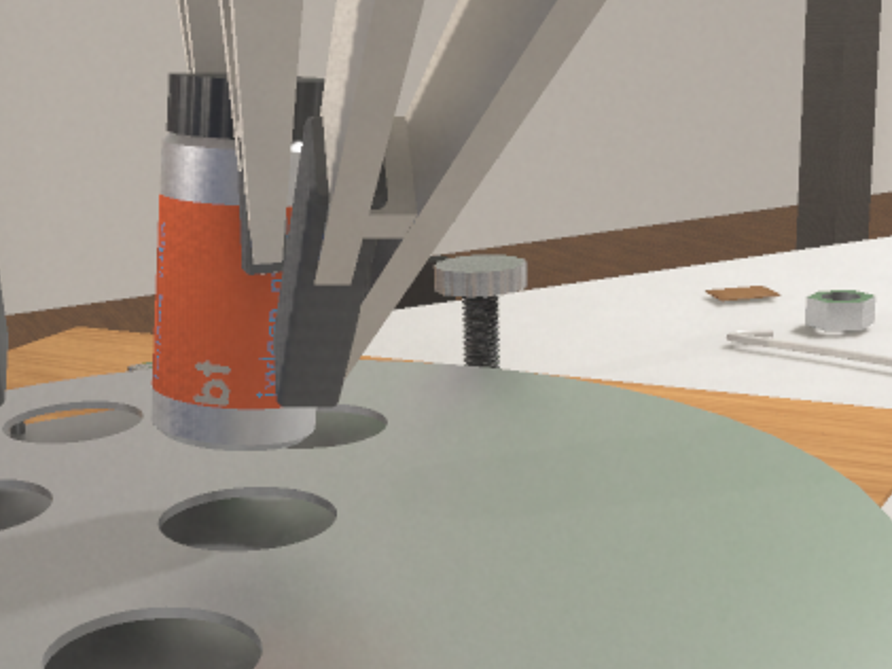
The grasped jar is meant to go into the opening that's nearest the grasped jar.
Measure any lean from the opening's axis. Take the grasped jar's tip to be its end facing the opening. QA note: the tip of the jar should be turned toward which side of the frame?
Right
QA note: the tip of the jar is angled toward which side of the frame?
Left
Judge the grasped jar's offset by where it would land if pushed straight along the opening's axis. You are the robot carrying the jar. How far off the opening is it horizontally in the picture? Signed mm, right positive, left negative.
-2.0 mm
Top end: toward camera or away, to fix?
toward
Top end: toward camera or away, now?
away
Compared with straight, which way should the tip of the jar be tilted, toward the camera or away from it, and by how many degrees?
Away from the camera, 2°
